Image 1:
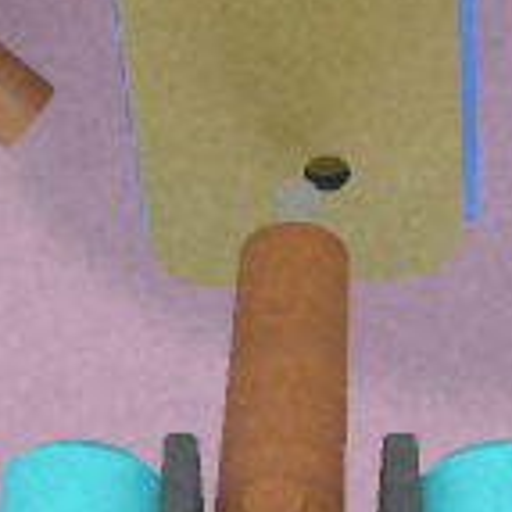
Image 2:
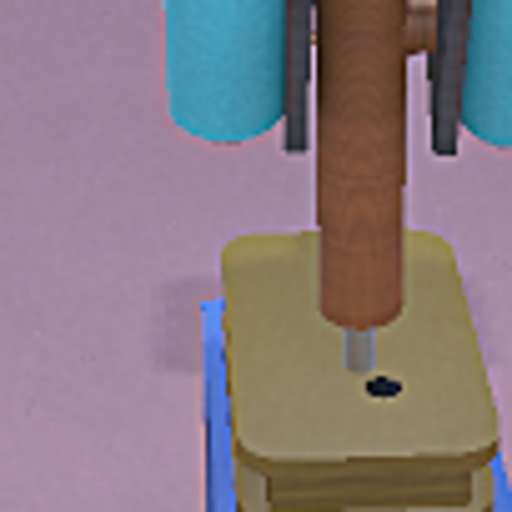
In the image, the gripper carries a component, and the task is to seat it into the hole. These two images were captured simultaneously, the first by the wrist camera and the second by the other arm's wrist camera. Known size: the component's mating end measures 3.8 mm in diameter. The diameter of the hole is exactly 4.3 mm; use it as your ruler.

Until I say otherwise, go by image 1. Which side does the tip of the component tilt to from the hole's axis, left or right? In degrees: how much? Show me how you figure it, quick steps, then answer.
Tip at (297, 192)
30 mm back along its center line: (283, 443)
If it were straight, that would be at (294, 416)
The difference has a component of 11.2 px left
At about 13.16 px/mm, that's 11.2 / 13.16 = 0.9 mm
Its back end leans asin(0.9 / 30) = 2° that way, so its tip points right
So: Right, 2°

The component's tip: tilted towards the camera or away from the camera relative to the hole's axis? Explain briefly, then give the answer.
Tip at (297, 192)
30 mm back along its center line: (283, 443)
If it were straight, that would be at (294, 416)
The difference has a component of 29.0 px away from the camera
At about 8.76 px/mm, that's 29.0 / 8.76 = 3.3 mm
Its back end leans asin(3.3 / 30) = 6° that way, so its tip points towards the camera
So: Towards
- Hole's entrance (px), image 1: (327, 173)
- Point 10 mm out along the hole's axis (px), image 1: (328, 237)
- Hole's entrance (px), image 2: (382, 387)
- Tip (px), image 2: (360, 364)
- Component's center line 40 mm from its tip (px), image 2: (361, 68)
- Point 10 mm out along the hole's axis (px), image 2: (385, 315)
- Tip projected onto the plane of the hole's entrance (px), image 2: (359, 386)
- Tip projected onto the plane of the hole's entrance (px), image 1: (297, 172)

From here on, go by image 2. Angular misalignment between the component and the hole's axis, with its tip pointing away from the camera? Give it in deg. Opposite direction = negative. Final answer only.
6

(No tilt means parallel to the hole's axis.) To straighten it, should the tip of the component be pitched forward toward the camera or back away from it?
The tip should be pitched forward toward the camera.
